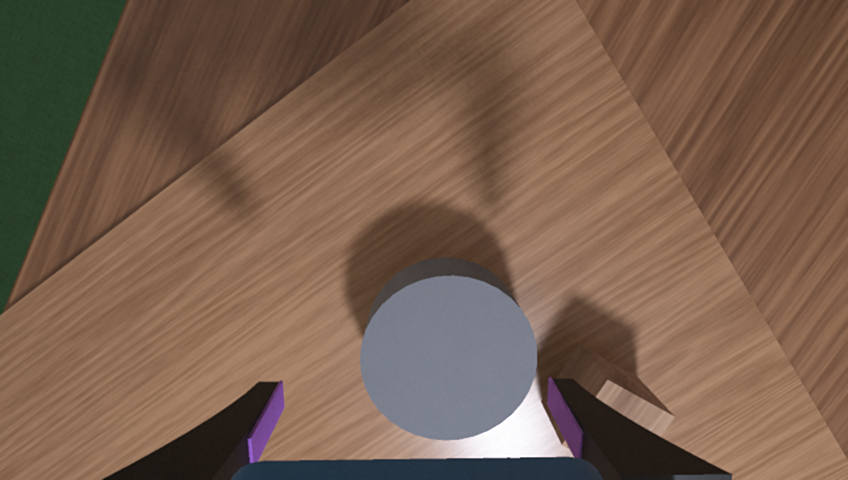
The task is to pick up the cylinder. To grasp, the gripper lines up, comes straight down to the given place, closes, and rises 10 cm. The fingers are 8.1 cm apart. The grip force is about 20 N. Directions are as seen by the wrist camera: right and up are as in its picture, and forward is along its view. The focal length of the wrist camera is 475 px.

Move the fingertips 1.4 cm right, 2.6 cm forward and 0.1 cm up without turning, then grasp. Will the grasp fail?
Yes

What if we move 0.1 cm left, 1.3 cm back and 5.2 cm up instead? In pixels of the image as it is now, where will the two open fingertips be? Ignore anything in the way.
(267, 221) and (557, 220)

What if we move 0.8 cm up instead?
(283, 367) and (547, 364)

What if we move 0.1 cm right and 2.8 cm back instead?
(255, 431) and (583, 427)
